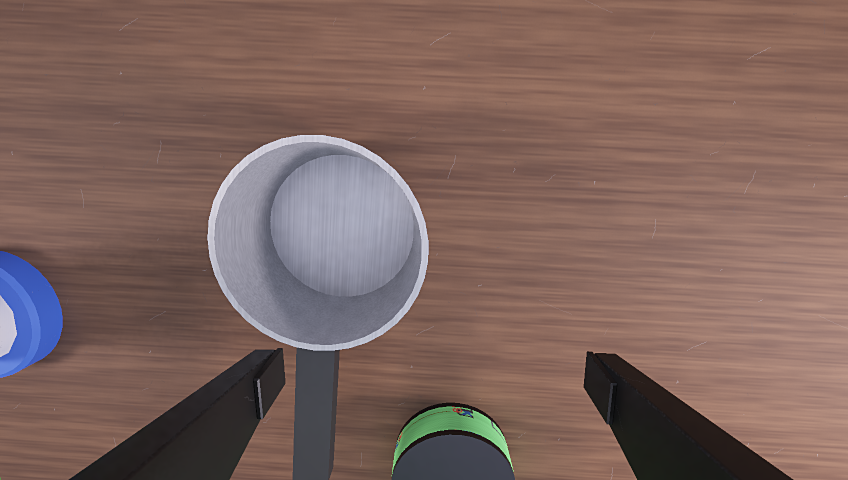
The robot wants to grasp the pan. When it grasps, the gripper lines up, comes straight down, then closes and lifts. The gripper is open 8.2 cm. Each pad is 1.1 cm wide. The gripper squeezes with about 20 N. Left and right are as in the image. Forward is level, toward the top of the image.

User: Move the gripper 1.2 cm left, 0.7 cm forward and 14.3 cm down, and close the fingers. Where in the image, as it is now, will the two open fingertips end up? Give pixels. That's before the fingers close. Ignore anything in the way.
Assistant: [347, 235] and [481, 235]

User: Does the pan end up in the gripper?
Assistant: Yes
